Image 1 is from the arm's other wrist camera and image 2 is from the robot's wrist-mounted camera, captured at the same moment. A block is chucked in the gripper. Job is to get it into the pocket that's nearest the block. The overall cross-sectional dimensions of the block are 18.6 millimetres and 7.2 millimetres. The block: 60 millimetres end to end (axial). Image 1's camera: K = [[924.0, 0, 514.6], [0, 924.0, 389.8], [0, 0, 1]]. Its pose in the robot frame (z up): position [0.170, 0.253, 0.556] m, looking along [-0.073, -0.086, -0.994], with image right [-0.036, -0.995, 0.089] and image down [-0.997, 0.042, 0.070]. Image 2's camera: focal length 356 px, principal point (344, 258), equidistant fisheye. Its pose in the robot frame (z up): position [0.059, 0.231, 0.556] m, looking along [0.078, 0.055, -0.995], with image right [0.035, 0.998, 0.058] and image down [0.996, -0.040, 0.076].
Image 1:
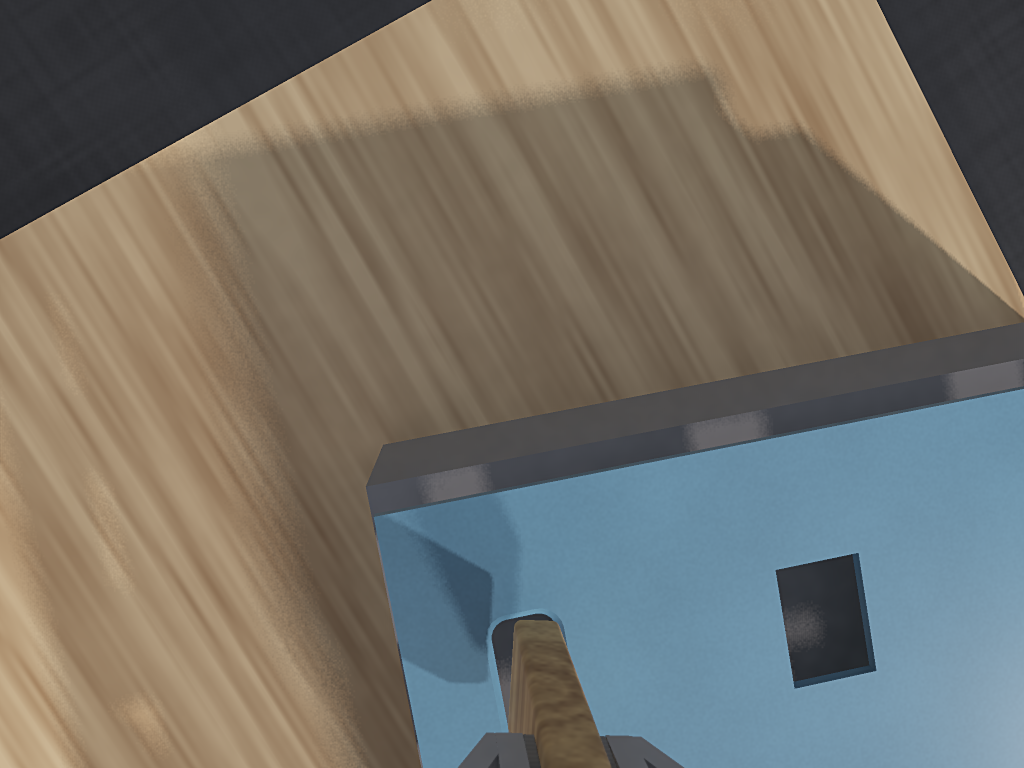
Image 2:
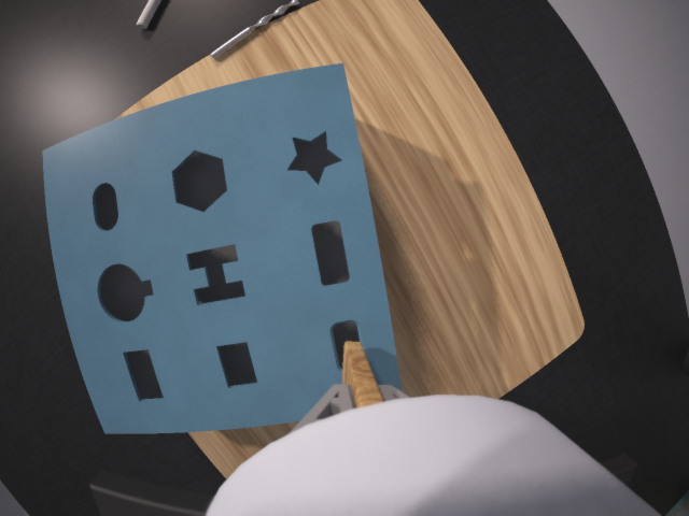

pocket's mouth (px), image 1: (533, 683)
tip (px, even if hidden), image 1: (533, 676)
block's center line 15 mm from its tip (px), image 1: (543, 716)
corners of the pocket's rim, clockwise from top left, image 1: (488, 625), (554, 612), (577, 740), (513, 754)
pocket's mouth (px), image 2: (348, 347)
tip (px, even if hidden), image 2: (351, 361)
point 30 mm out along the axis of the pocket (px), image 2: (354, 374)
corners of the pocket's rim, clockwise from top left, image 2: (331, 326), (356, 321), (364, 368), (340, 372)
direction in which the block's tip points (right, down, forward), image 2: [-0.07, -0.07, 0.99]
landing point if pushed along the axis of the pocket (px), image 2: (350, 356)
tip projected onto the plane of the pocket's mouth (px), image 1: (528, 660)

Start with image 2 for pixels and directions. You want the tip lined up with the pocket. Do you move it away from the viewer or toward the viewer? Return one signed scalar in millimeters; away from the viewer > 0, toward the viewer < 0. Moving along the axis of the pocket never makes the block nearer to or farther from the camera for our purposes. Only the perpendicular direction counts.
-4.1

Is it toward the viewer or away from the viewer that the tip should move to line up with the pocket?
toward

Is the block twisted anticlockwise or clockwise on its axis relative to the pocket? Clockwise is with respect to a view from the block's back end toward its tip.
clockwise

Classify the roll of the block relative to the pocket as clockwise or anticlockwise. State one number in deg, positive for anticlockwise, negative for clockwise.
-14

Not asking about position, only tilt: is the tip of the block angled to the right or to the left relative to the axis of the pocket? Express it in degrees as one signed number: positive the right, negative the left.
-1
